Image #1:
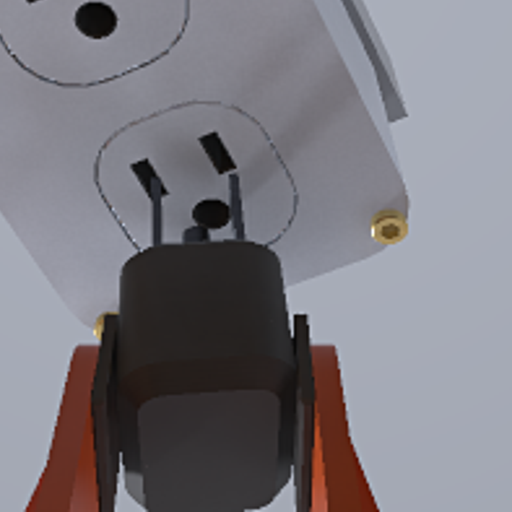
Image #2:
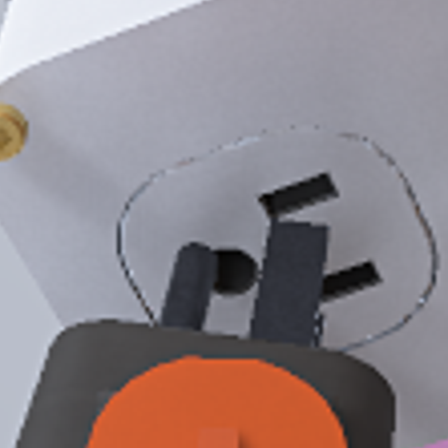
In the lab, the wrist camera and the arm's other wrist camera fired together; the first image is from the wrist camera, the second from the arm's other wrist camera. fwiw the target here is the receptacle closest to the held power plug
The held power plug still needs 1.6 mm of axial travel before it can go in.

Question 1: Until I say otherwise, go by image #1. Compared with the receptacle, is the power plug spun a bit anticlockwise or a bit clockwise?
clockwise
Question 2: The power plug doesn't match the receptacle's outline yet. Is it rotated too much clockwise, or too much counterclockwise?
It's rotated too much clockwise.
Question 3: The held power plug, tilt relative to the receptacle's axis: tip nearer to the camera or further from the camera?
nearer
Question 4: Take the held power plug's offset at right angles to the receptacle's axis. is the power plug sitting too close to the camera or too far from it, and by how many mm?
too far from the camera, 3 mm
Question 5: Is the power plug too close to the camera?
No.
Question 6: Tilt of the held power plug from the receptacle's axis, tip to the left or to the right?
left
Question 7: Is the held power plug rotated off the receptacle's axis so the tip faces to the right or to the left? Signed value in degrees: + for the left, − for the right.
5
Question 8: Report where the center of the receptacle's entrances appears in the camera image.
[196, 189]
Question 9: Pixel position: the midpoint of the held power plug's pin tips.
[195, 209]
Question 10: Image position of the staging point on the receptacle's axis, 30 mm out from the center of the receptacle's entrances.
[189, 334]
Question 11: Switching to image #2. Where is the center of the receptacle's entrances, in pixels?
[277, 255]
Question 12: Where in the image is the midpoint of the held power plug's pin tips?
[251, 263]
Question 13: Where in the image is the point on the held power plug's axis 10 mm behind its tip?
[236, 335]
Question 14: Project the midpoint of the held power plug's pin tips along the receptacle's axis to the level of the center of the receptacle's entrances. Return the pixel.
[251, 252]
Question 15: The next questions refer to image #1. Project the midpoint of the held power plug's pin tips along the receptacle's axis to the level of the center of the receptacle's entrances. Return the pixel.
[195, 202]
